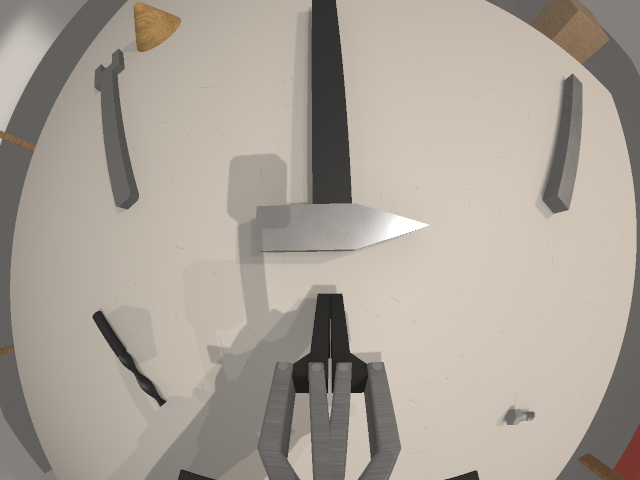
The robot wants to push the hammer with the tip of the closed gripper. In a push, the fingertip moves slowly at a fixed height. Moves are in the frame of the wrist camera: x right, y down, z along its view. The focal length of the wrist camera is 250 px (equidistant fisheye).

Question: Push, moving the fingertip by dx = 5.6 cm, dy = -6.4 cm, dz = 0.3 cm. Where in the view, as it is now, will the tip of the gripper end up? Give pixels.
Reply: [414, 203]

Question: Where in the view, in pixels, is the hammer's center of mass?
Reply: [327, 204]

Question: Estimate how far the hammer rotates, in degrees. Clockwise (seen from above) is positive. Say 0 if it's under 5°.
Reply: -19
